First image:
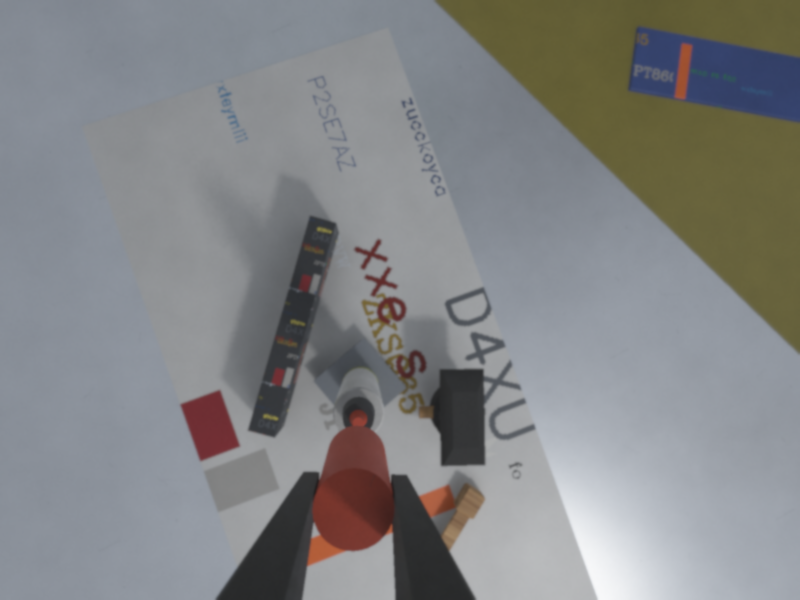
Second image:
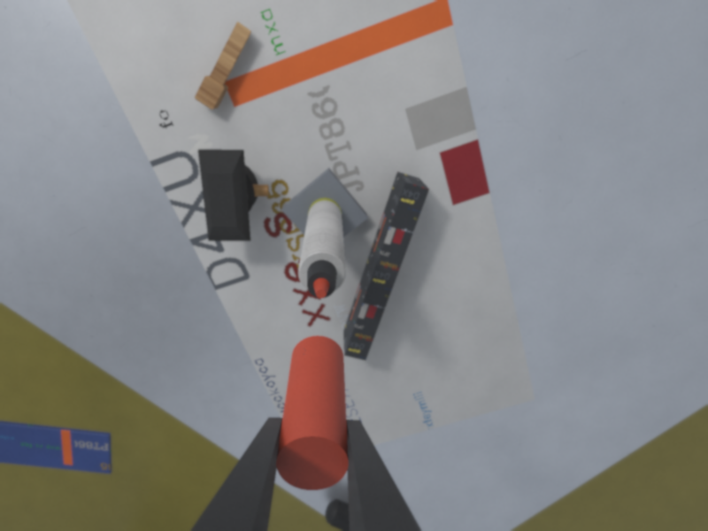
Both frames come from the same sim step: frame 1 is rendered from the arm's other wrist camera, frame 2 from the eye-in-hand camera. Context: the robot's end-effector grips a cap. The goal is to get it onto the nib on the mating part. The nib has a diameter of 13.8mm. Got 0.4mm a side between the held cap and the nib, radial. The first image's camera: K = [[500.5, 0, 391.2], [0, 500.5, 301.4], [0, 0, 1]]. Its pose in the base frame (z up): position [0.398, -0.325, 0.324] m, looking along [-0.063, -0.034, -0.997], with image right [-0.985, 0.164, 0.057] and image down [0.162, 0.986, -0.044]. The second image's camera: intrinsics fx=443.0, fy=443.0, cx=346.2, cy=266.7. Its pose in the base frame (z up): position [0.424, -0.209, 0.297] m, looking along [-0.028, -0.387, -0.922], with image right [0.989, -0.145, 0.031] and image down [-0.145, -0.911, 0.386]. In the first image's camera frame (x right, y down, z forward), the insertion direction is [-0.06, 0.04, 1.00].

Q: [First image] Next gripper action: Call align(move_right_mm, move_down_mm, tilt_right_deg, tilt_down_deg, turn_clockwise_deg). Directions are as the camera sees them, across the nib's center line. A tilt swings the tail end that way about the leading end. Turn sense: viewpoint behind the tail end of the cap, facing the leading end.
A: align(0.0, 0.0, 0, 0, 0)
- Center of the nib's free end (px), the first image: (358, 422)
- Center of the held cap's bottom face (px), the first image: (356, 454)
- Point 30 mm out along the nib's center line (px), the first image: (357, 441)
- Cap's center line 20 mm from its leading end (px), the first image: (355, 475)
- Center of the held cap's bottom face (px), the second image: (317, 357)
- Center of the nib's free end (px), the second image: (321, 293)
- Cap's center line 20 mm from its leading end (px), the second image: (315, 398)
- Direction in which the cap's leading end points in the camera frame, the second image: [-0.03, -0.39, 0.92]
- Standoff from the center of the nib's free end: 46.0 mm
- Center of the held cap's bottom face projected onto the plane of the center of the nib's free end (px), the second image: (321, 293)
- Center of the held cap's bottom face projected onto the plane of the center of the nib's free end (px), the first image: (358, 422)

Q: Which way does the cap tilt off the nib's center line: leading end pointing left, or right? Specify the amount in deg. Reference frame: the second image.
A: 0.0°
